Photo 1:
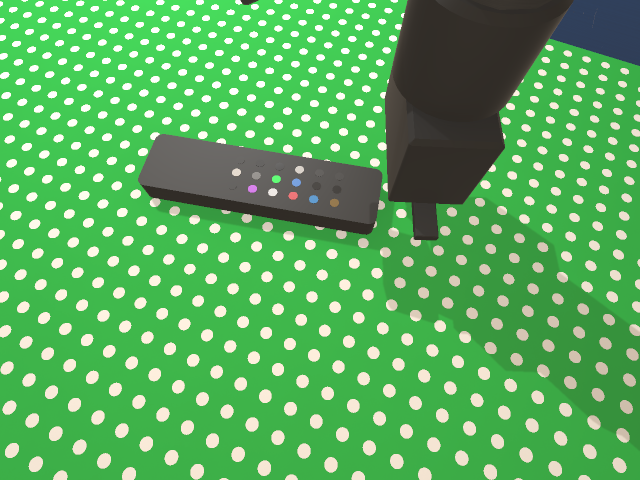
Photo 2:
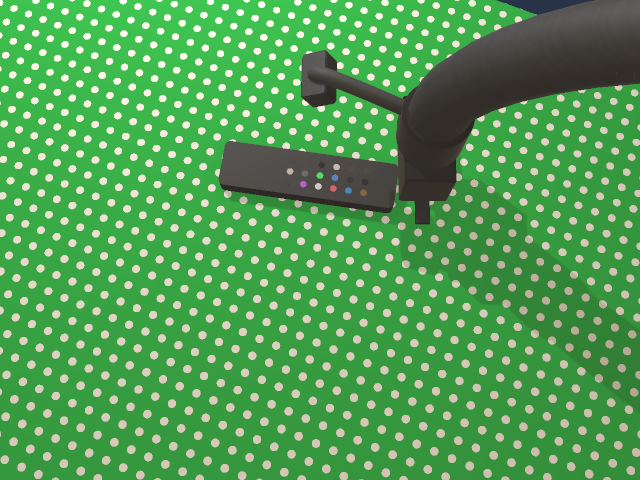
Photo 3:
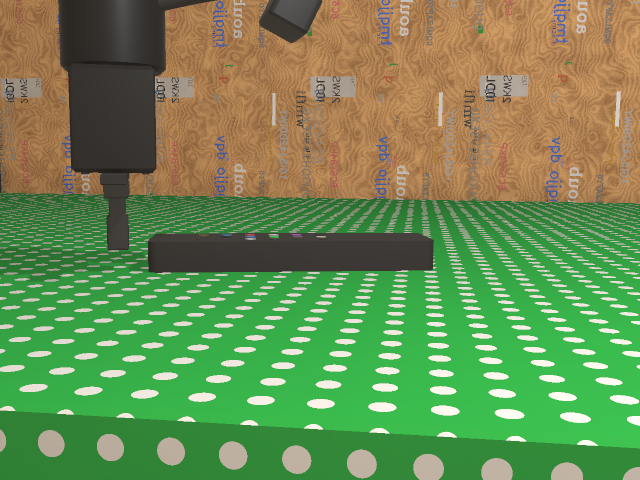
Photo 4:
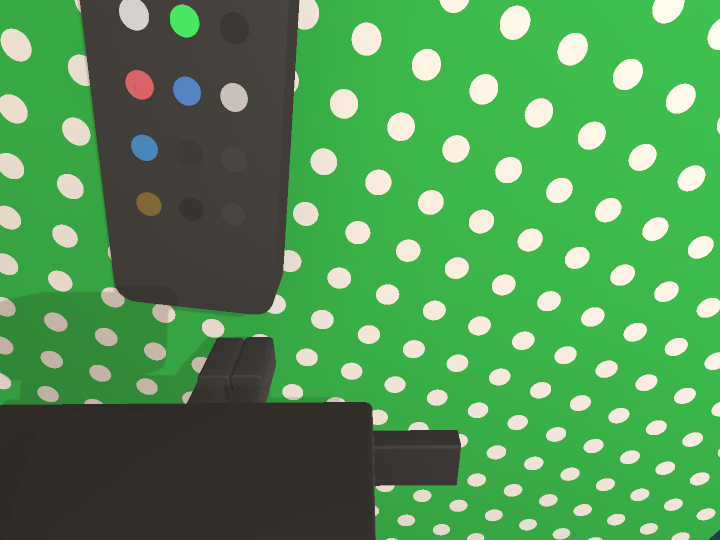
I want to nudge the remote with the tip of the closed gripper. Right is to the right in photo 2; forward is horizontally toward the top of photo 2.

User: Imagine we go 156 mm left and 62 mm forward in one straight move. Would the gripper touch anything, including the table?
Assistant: Yes.
